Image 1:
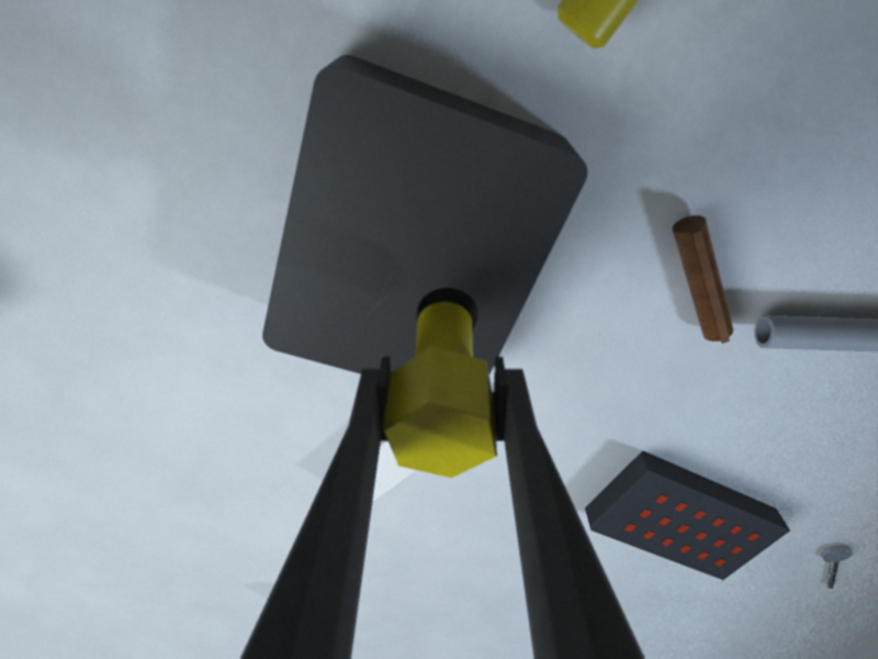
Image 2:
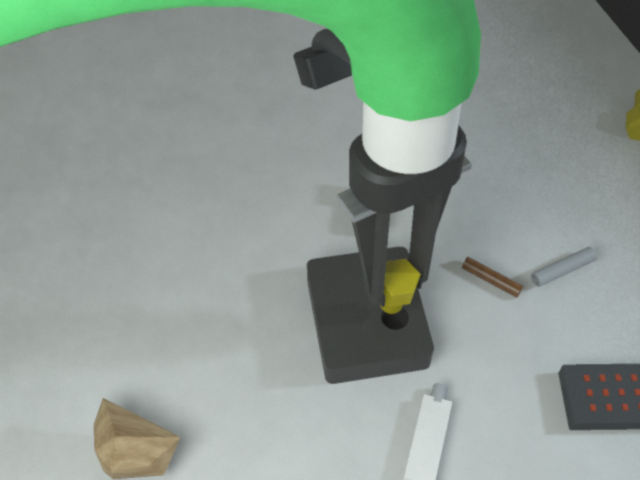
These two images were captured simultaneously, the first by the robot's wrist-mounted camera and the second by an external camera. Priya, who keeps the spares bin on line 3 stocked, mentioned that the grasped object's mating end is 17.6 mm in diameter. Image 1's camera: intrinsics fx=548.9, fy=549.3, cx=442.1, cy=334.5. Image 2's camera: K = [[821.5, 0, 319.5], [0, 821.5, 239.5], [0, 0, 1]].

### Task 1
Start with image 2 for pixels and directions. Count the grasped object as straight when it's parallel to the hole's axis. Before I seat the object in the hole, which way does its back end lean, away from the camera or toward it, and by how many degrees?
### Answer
Toward the camera, by 7 degrees.
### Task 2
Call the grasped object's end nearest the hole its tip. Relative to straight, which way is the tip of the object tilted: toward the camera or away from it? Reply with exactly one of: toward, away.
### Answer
away
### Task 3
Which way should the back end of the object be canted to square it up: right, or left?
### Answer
It should be canted left.
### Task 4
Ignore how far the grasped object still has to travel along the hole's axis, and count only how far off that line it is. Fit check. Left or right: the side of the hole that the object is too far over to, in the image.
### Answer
Left
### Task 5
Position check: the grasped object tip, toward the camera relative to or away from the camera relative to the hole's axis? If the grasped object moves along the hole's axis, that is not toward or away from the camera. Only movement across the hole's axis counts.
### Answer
away
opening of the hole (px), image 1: (447, 314)
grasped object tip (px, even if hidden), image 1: (445, 319)
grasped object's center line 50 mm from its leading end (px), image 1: (441, 441)
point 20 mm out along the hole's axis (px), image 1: (447, 346)
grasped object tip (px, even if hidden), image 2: (390, 303)
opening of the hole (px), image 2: (394, 317)
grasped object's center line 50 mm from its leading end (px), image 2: (399, 277)
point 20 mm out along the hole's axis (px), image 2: (396, 304)
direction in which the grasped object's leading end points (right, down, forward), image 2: [-0.04, 0.45, 0.89]
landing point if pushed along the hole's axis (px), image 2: (389, 312)
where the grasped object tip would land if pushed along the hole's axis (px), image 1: (444, 300)
